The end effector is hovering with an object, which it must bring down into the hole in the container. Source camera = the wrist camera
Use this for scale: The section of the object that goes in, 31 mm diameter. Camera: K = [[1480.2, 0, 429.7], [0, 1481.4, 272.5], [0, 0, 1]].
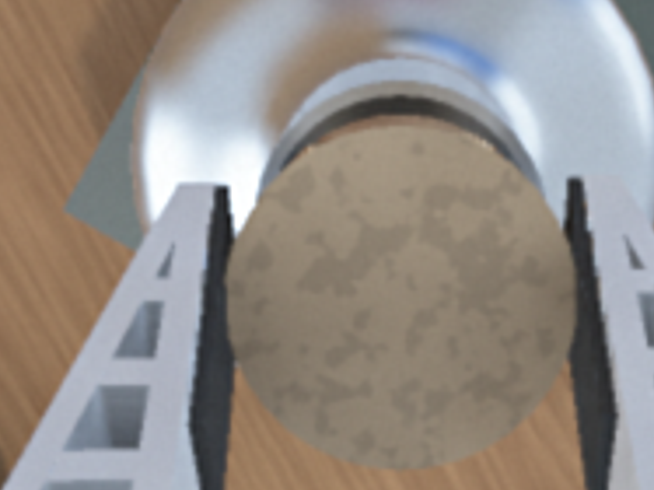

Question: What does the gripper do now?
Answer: It's lined up and straight, so slide it straight in.

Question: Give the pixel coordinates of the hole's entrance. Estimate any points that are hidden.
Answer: [400, 229]

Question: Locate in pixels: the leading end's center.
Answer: [399, 229]

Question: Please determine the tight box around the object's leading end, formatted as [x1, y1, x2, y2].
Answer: [298, 127, 501, 327]

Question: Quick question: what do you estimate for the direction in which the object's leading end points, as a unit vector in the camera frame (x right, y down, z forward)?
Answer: [-0.02, -0.20, 0.98]

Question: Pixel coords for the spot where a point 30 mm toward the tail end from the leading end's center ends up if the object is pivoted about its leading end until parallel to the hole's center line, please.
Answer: [401, 282]

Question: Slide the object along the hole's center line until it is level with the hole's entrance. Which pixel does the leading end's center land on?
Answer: [399, 228]

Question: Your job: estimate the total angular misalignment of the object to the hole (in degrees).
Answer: 0 degrees
